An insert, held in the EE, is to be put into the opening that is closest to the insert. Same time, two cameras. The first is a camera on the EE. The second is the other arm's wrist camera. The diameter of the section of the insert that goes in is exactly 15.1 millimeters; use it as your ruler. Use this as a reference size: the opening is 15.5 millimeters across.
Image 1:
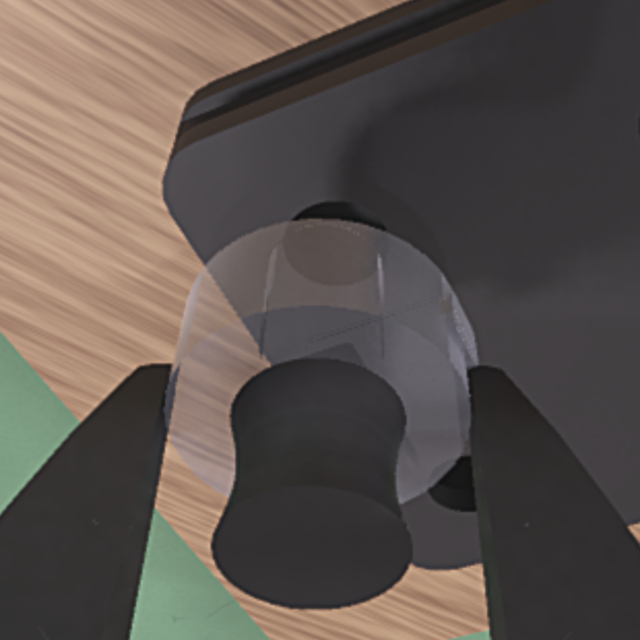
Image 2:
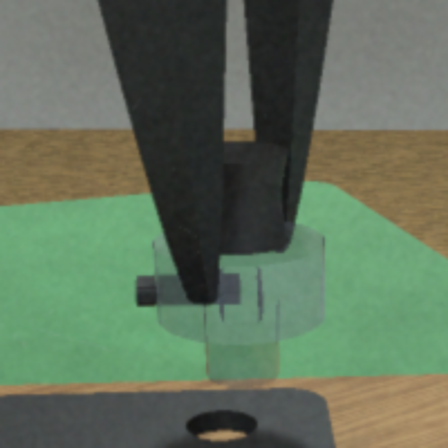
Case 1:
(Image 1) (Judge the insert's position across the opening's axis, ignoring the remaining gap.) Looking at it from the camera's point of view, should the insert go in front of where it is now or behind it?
behind
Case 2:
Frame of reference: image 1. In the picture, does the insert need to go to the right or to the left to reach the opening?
It needs to go to the right.
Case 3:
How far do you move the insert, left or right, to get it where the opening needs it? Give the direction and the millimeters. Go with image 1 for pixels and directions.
1.3 mm right
